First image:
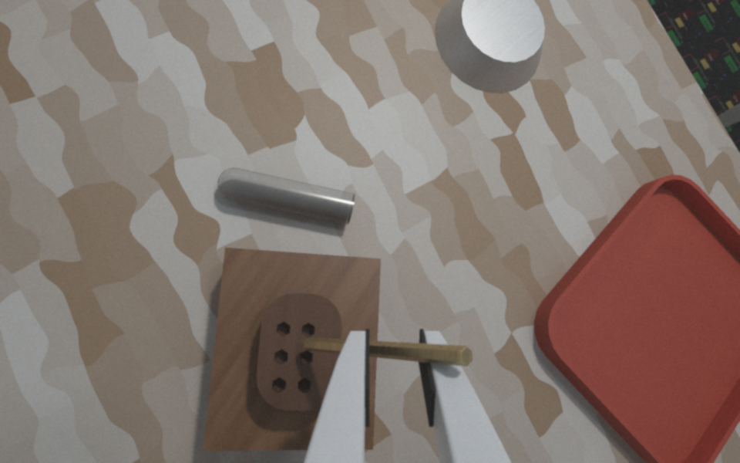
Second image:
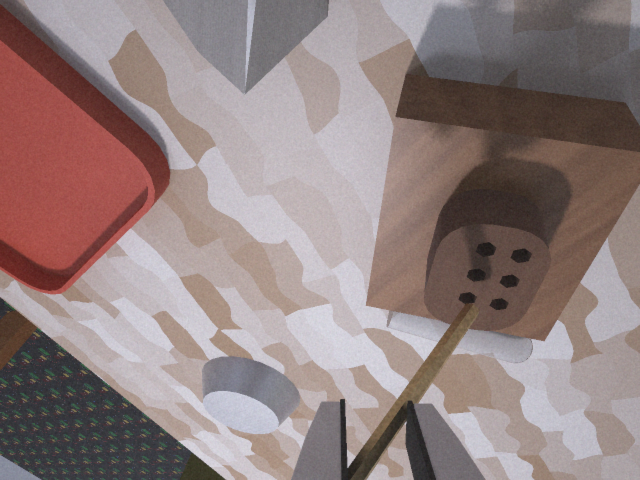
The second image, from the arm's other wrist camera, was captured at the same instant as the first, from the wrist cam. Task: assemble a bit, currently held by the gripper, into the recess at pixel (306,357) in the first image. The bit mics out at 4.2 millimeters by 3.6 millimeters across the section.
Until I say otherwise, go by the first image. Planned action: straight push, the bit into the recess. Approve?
Not yet. Tilt the bit's rear end 25.4 deg left, pivoting on its tip. Turn it 2.7 deg clockwise, as seen from its rear end. Shift the bit 4.8 mm down in the image. Then guide it straight in.
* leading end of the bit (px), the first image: (308, 344)
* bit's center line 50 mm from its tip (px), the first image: (414, 352)
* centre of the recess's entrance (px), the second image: (476, 275)
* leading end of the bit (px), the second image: (472, 309)
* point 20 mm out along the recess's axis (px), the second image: (478, 337)
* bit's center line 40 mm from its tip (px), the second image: (386, 432)
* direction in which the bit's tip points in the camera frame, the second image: [0.61, -0.53, 0.59]
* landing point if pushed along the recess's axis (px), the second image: (471, 287)
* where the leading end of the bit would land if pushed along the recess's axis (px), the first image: (307, 342)
